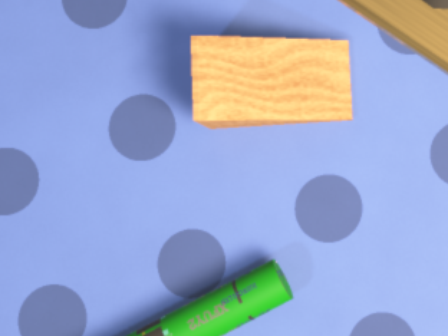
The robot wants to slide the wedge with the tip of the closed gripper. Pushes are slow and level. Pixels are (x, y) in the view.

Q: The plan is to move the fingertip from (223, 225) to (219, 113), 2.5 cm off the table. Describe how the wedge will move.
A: It slides, and turns clockwise by about 20° (seen from above).

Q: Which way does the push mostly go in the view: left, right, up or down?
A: up
